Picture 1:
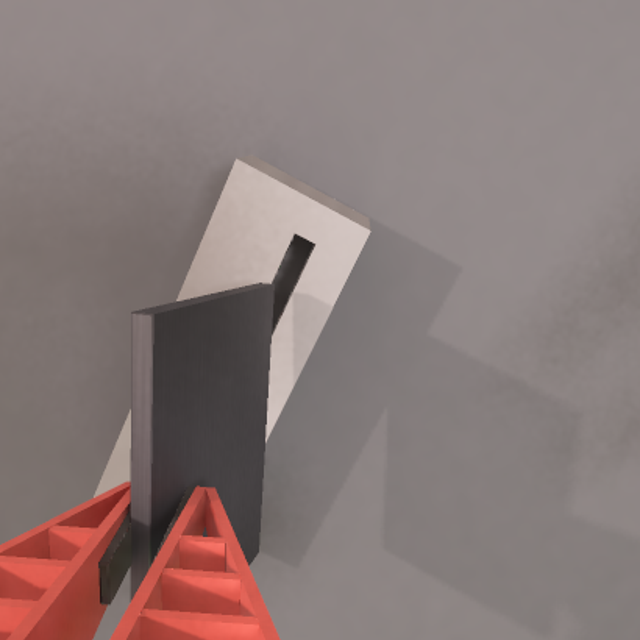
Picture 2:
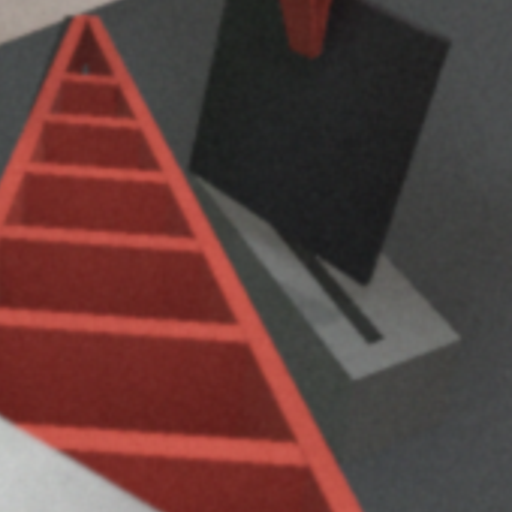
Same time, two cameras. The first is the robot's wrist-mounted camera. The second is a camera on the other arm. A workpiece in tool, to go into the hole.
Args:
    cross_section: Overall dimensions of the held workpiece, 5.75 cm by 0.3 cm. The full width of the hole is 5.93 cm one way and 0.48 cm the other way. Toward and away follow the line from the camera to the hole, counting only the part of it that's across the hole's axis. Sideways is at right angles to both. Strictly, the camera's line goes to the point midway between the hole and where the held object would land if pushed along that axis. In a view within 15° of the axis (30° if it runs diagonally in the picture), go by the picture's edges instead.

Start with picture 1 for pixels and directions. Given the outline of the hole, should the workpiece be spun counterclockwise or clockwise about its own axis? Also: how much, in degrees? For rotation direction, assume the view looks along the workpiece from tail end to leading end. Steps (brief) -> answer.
Across its leading end, its midline runs from (252, 423) to (266, 425)
Matched to the hole, that would run from (253, 420) to (266, 427)
So it's rolled about 23° counterclockwise
Final answer: 23° clockwise
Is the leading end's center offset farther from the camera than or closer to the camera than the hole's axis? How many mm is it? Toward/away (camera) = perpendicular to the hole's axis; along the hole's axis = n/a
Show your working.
Picture 1: leading end at (259, 424), hole at (245, 366)
Picture 2: leading end at (273, 224), hole at (311, 263)
Let g be the gap along the axis, d the offset away from picture 1's camera, and s the offset to the right in picture 1
s ≈ 7.2 mm
In picture 1 it looks 9.6 mm out along the axis: 0.27 g + 0.96 d - 0.07 s = 9.6
In picture 2 it looks 8.6 mm out along the axis: 0.75 g + 0.51 d - 0.41 s = 8.6
Solving: g = 10.2 mm, d = 7.7 mm
Final answer: 7.7 mm farther
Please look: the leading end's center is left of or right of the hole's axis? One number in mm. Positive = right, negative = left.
7.2
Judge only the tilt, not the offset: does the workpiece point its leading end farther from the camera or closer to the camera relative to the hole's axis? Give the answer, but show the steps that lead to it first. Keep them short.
Leading end at (259, 424)
50 mm back along its center line: (179, 492)
If it were straight, that would be at (228, 523)
The difference has a component of 10.2 px closer to the camera
At about 5.77 px/mm, that's 10.2 / 5.77 = 1.8 mm
Its tail end leans asin(1.8 / 50) = 2° that way, so its leading end points farther from the camera
Final answer: farther
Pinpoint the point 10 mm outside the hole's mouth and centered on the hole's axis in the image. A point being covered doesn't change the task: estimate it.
(239, 378)
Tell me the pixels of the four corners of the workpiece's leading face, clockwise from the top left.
(260, 282), (274, 284), (259, 552), (246, 550)
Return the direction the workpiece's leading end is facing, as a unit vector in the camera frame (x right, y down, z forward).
[0.16, -0.31, 0.94]
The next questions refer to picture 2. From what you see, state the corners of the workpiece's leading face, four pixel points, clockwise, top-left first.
(187, 170), (194, 167), (370, 283), (363, 288)
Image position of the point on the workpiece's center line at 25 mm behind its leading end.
(296, 141)
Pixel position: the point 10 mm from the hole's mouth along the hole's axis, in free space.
(314, 233)
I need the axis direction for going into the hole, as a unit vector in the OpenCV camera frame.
[-0.02, 0.87, 0.50]
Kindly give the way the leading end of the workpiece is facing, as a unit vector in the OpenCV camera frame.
[-0.19, 0.88, 0.44]
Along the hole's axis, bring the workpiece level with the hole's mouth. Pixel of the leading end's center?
(271, 255)
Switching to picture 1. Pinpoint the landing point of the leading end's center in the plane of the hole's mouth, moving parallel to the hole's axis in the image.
(264, 409)
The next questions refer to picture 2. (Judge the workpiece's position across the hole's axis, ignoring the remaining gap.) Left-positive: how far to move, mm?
-10.4 mm
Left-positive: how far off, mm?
10.4 mm
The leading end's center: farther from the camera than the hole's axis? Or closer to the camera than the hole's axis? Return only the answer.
farther
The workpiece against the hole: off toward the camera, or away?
away
